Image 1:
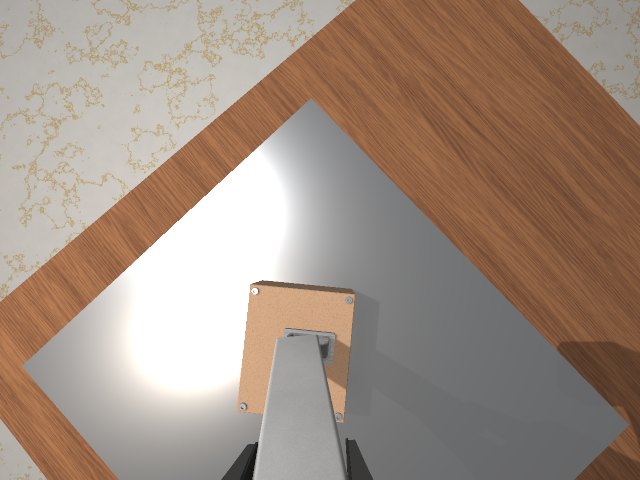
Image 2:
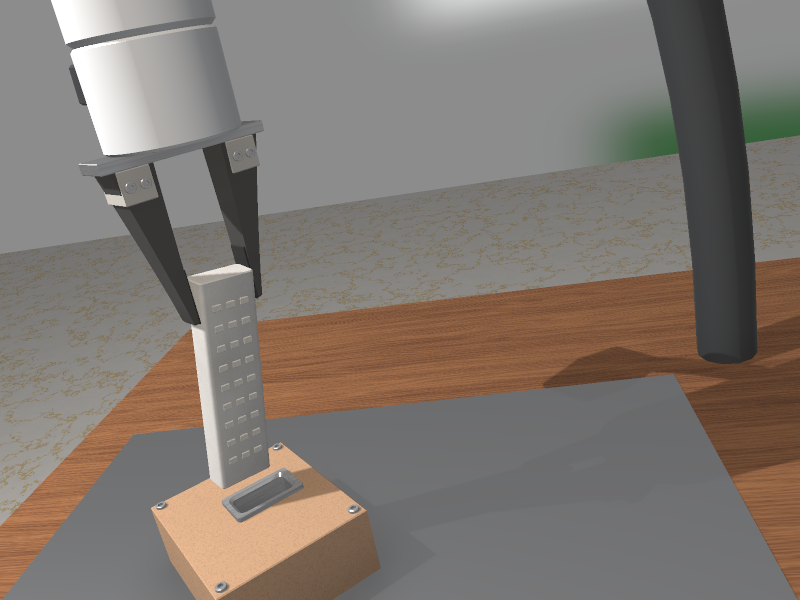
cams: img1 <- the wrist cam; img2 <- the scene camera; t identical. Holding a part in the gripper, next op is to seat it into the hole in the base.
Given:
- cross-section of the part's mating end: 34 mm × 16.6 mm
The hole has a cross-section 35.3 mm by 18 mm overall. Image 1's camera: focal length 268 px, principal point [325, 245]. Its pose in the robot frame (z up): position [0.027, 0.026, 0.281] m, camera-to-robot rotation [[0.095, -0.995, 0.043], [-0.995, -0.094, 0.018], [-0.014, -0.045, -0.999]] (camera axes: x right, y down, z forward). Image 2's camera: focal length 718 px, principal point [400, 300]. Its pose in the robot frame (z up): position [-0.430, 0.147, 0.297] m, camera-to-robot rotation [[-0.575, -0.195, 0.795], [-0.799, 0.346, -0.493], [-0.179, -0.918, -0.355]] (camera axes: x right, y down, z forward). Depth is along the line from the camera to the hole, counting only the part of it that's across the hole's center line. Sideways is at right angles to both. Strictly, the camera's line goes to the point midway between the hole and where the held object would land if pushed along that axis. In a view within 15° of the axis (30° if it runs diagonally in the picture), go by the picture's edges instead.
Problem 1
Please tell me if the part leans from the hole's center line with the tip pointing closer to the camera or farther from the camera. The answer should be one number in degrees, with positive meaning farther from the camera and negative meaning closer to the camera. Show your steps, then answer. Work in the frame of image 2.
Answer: If it were straight, the part would be seen about 59° from end-on
It's seen about 56° from end-on
Its back end leans 59 - 56 = 3° closer to the camera, so its tip points farther from the camera
Final answer: 3

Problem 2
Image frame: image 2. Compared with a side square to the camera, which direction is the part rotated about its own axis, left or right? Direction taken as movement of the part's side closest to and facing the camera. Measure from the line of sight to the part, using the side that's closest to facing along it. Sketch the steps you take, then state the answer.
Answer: Across its tip, its midline runs from [216, 484] to [262, 462]
Square to the camera, that would run from [213, 477] to [267, 468]
So it's rolled about 29° right
Final answer: Right

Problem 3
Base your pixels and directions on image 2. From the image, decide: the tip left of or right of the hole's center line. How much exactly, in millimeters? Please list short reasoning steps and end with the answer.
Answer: Tip at [240, 472], hole at [262, 491]
Gap along the axis ≈ 16.0 mm
Pushed straight in, it lands at [247, 494]
Its miss has a component of 15.1 px left
Scale that way ≈ 1.68 px/mm
Offset = 15.1 / 1.68 = 9.0 mm
Final answer: Left, 9.0 mm

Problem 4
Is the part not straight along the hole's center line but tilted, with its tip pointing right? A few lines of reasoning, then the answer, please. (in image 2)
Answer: Tip at [240, 472]
50 mm back along its center line: [232, 400]
If it were straight, that would be at [218, 401]
The difference has a component of 14.1 px right
At about 1.77 px/mm, that's 14.1 / 1.77 = 8.0 mm
Its back end leans asin(8.0 / 50) = 9° that way, so its tip points left
Final answer: No

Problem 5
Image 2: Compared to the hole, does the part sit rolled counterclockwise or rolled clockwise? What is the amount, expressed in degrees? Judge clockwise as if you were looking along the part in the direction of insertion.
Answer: Counterclockwise, 8 degrees
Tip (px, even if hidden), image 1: [297, 345]
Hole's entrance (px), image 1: [308, 347]
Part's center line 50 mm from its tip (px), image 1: [298, 380]
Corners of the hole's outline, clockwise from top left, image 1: [289, 334], [329, 338], [327, 359], [286, 355]
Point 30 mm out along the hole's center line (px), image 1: [305, 360]
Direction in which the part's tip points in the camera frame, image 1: [-0.11, -0.07, 0.99]
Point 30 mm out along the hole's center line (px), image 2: [249, 451]
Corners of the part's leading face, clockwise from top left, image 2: [210, 478], [256, 457], [270, 467], [223, 489]
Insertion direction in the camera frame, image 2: [0.18, 0.92, 0.35]
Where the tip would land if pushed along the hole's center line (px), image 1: [299, 339]

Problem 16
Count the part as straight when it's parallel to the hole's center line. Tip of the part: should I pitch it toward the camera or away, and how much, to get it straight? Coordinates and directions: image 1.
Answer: Away, 4°
